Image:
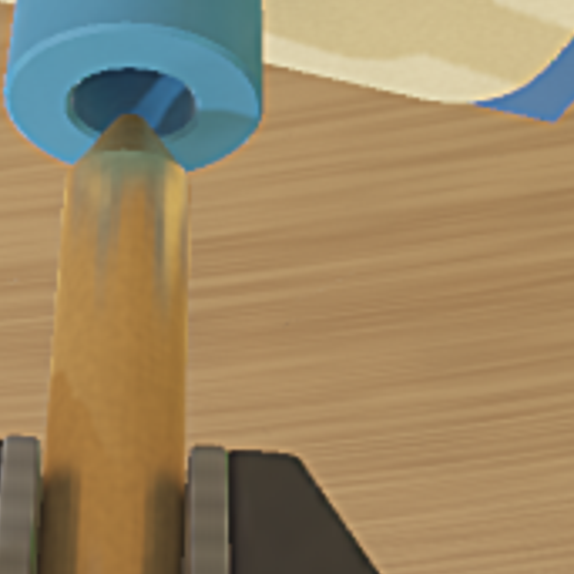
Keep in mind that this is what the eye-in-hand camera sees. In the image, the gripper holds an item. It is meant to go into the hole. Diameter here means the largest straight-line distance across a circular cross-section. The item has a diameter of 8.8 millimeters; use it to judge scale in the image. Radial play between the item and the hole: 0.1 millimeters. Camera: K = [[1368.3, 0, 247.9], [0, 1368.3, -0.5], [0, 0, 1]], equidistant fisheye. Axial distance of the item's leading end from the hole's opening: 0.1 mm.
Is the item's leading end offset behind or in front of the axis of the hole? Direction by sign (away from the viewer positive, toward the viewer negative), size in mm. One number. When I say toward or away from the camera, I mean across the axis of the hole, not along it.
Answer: 2
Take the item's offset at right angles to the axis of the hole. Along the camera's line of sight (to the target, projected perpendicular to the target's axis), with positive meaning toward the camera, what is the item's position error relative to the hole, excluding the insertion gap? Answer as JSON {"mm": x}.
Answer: {"mm": -2}
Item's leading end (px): (131, 123)
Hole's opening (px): (133, 109)
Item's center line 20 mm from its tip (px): (118, 376)
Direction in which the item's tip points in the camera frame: [-0.01, -0.76, 0.65]
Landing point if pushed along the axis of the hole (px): (131, 121)
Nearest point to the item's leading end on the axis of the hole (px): (133, 111)
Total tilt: 0°
